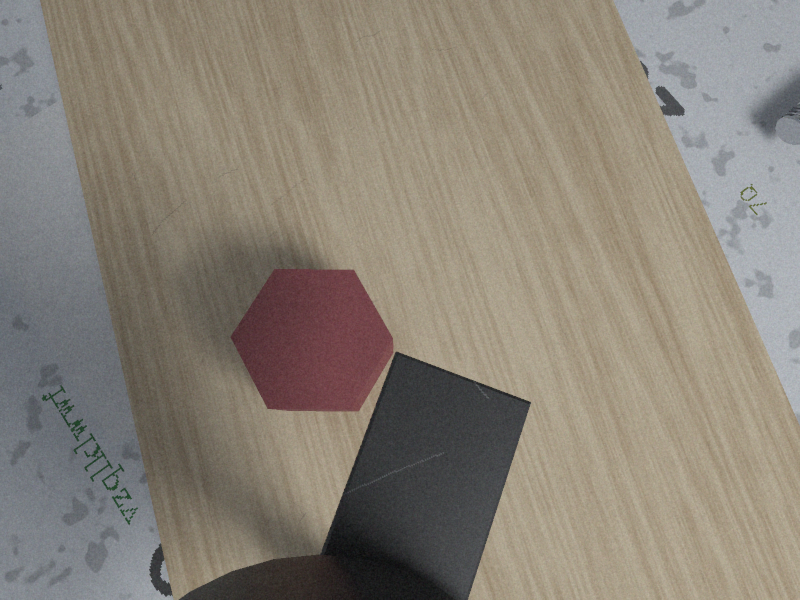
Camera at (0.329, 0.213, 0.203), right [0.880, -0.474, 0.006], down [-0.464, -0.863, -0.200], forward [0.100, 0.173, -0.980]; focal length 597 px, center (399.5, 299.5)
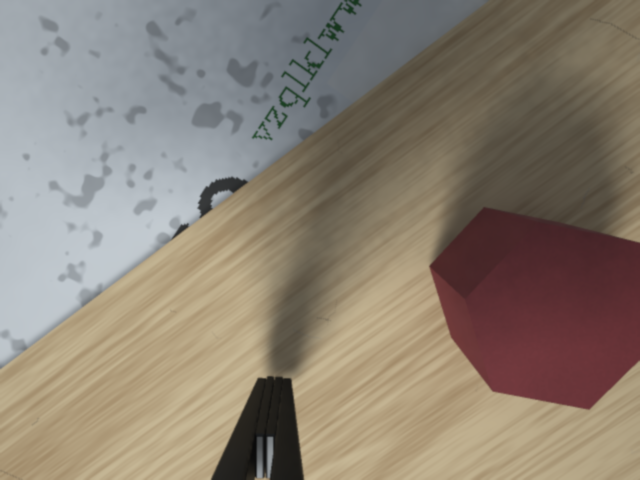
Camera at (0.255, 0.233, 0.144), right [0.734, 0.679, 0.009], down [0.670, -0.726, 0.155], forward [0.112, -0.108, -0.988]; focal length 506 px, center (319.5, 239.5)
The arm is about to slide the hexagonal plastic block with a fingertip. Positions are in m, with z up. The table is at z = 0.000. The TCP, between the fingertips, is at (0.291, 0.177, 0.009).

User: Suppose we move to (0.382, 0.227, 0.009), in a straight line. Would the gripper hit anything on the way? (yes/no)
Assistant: no

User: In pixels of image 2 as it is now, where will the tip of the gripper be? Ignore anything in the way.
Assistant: (620, 472)

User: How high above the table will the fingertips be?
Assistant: 0.009 m

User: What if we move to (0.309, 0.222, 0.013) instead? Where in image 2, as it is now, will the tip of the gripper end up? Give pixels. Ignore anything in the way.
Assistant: (433, 328)
